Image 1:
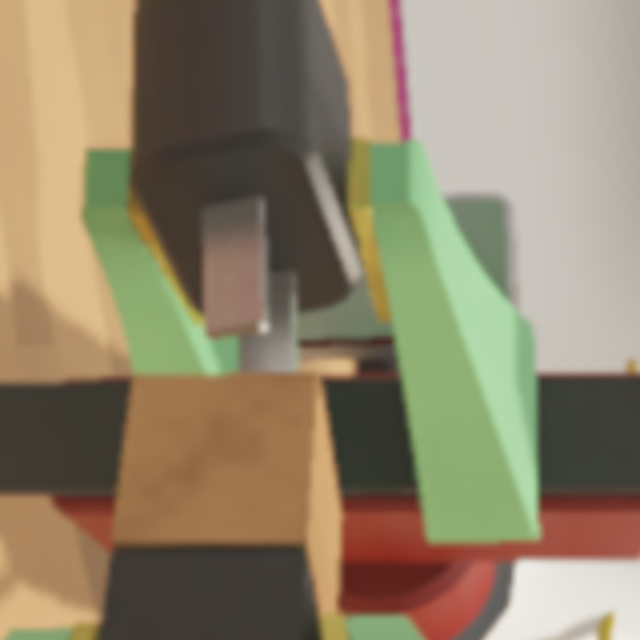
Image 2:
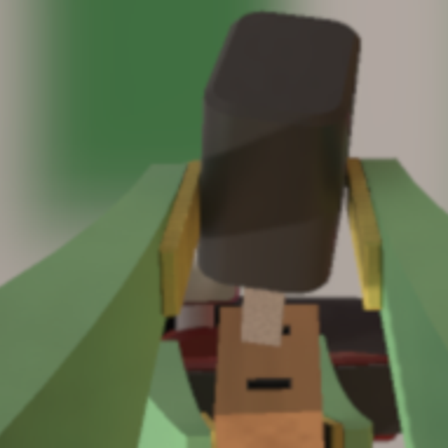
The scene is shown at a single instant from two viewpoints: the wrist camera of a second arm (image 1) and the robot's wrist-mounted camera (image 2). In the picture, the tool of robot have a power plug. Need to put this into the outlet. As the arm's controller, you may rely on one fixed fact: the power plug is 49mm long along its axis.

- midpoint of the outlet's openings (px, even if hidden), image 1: (242, 448)
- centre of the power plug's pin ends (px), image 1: (252, 369)
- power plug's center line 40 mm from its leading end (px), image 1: (246, 90)
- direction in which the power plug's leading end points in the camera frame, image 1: [0.04, 0.81, -0.58]
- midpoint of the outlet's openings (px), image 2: (269, 356)
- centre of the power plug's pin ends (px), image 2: (267, 315)
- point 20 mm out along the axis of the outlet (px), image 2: (265, 265)
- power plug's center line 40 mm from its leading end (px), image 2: (283, 111)
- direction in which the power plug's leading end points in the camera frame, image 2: [-0.08, 0.87, 0.48]
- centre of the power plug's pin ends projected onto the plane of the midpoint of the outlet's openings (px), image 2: (269, 364)
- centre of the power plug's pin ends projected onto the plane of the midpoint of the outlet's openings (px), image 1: (244, 459)
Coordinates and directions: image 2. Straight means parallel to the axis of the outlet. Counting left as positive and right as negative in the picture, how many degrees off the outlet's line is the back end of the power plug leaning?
-5°
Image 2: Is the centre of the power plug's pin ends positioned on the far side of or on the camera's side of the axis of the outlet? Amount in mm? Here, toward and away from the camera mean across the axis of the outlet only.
camera's side, 1.9 mm
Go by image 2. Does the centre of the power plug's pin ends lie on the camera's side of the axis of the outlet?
yes
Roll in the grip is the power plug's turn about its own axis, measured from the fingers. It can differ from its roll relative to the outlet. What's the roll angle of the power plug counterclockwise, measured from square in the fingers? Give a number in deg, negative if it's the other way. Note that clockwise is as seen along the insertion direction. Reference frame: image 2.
-9
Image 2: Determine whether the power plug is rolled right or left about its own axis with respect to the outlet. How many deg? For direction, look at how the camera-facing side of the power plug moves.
left, 9°
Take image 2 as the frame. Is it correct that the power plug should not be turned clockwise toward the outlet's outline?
Yes
